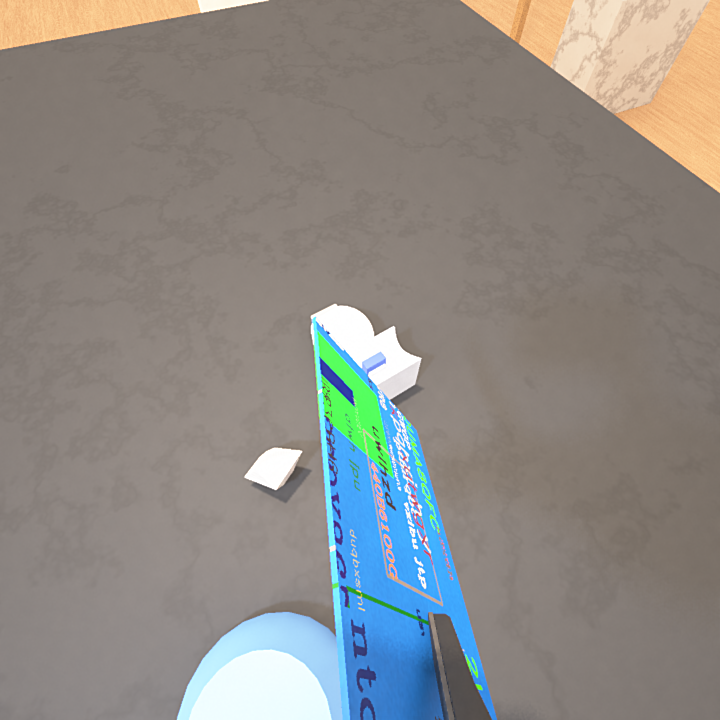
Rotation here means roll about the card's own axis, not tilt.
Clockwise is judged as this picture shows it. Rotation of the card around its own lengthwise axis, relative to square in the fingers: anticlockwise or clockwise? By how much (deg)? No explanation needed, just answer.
28 degrees anticlockwise
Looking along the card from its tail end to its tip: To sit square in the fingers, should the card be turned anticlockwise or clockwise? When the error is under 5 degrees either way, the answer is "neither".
Clockwise
